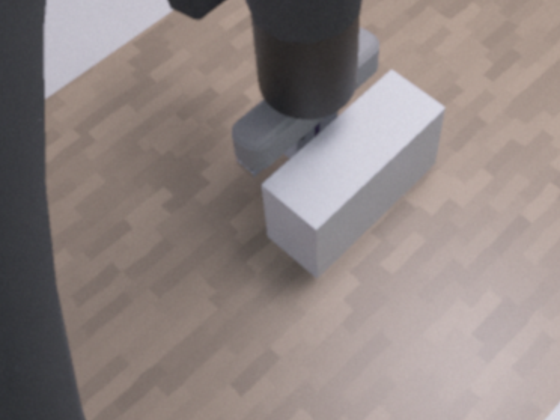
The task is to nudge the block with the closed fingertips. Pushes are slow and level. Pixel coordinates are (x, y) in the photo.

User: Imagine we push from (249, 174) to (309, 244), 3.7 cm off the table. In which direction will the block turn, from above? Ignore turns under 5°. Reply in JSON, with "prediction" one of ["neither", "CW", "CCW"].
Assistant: {"prediction": "CCW"}
